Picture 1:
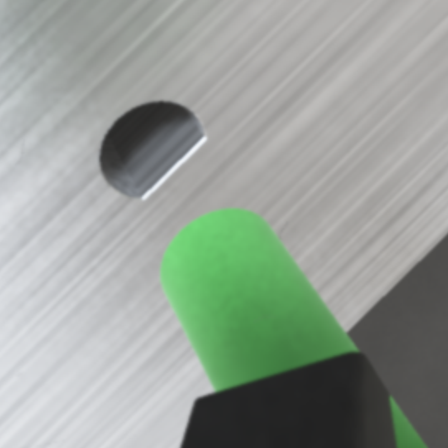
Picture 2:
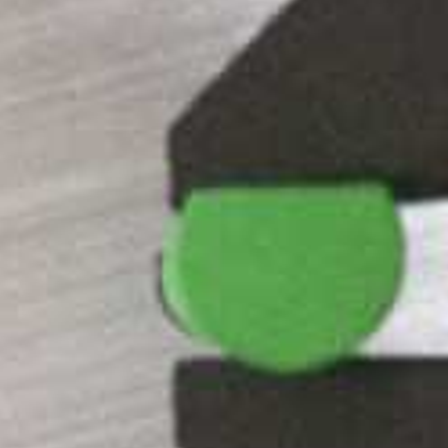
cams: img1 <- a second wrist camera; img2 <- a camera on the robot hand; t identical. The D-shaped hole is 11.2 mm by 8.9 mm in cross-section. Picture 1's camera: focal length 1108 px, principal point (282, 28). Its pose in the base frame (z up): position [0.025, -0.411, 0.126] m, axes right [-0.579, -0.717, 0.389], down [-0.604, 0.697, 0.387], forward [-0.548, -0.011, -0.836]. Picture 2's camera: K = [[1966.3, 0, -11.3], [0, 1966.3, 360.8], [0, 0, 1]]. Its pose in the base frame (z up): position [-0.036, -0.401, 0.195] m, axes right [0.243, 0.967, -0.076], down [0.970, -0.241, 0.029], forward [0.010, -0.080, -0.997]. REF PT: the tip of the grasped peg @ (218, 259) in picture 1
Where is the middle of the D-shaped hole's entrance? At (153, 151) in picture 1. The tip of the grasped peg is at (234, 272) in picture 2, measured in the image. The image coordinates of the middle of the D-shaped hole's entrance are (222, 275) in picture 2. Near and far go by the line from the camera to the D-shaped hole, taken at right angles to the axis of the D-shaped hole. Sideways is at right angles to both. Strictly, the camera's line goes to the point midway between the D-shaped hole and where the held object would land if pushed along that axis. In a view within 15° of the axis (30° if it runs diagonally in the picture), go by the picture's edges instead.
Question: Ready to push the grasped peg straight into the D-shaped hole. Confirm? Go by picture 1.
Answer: No. Turn the grasped peg 13° anticlockwise, as seen from its rear end. Then push it straight in.
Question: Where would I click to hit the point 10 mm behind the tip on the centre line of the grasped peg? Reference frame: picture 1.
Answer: (260, 330)
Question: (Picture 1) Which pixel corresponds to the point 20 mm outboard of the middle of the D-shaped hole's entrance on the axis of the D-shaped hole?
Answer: (220, 261)
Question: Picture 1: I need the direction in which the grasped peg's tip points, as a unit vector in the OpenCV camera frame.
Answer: [-0.39, -0.39, 0.84]
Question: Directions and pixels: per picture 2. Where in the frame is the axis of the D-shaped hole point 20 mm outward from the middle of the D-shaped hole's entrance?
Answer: (233, 271)
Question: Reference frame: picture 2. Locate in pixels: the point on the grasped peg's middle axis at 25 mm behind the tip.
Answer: (255, 266)
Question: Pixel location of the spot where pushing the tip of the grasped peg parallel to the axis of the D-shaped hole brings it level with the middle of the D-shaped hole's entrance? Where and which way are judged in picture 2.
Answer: (223, 276)
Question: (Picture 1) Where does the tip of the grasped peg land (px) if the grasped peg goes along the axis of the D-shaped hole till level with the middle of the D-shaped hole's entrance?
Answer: (152, 150)
